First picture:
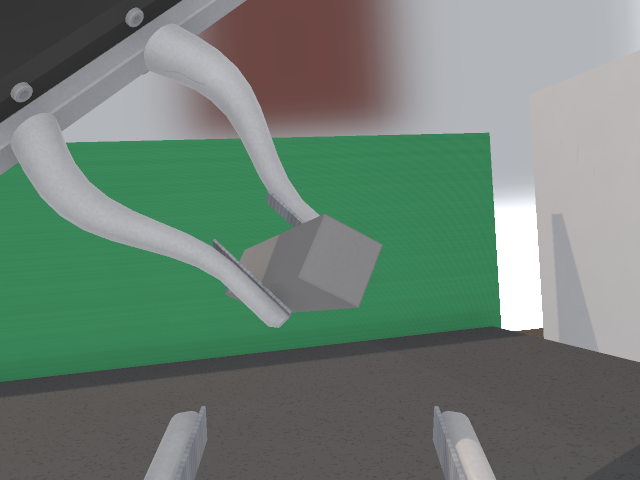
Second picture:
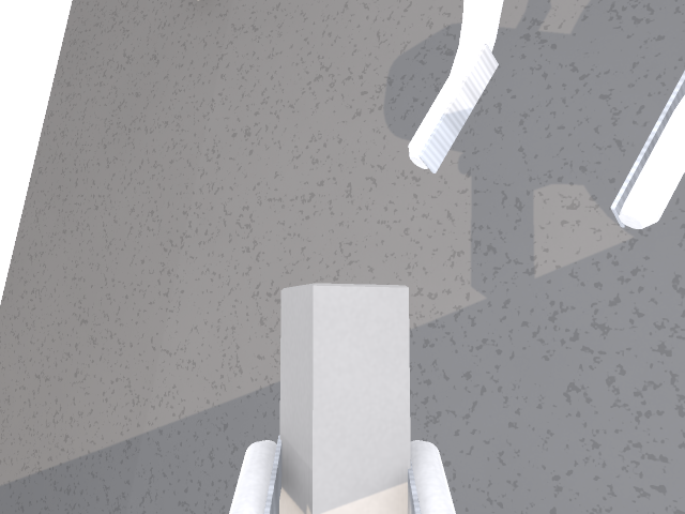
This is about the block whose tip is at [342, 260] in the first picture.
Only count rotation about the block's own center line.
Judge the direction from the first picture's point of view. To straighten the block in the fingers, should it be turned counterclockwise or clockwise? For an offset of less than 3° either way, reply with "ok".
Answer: clockwise
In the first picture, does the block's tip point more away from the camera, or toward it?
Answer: toward
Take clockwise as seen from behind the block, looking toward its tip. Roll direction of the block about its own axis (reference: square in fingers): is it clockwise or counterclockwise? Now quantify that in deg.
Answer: 22.6° clockwise
